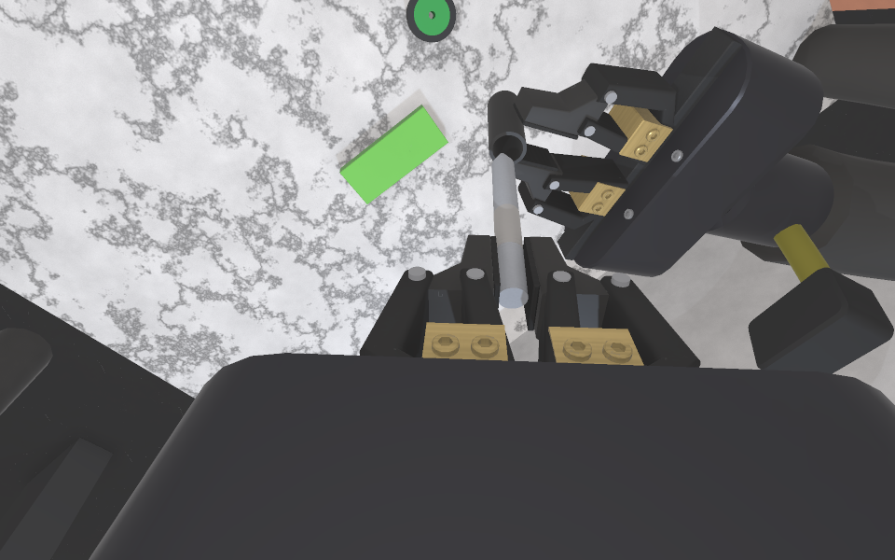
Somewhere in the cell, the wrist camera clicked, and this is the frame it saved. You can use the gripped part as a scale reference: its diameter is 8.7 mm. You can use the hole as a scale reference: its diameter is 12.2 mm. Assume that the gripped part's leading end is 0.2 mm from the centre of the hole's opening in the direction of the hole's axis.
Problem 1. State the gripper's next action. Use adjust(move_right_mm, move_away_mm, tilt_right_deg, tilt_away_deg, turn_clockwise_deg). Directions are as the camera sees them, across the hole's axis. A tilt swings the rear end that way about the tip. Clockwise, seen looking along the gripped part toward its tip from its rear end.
adjust(2.4, -2.3, 0, 0, 0)
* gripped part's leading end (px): (502, 155)
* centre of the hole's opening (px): (507, 149)
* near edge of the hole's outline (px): (506, 135)
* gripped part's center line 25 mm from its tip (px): (504, 191)
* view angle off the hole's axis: 30°
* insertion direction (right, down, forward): [0.04, -0.70, 0.71]
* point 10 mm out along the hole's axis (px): (508, 162)
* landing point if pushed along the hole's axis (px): (502, 155)
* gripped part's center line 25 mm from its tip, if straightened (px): (504, 191)
